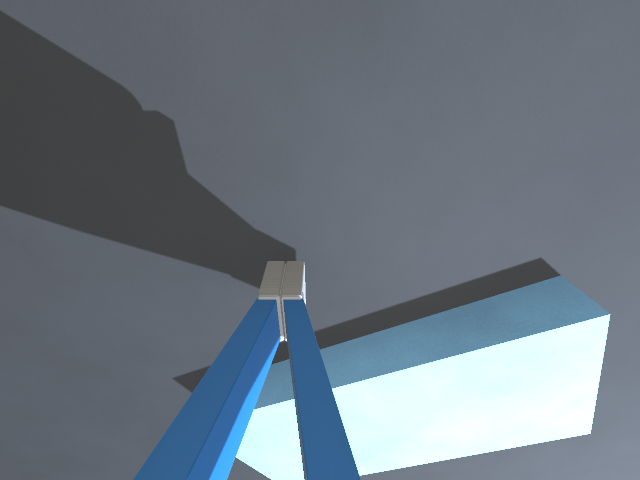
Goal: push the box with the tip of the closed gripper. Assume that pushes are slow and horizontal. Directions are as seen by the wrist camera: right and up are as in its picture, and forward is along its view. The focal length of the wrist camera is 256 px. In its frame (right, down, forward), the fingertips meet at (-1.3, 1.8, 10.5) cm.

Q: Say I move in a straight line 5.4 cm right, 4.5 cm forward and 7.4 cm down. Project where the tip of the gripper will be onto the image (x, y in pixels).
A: (388, 395)

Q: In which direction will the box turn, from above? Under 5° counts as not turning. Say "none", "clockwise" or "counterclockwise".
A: none

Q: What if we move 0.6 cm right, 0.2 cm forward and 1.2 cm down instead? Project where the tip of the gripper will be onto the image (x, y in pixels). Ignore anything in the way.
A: (301, 310)

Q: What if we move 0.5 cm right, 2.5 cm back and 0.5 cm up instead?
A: (293, 282)

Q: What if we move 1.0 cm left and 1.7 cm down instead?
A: (263, 325)
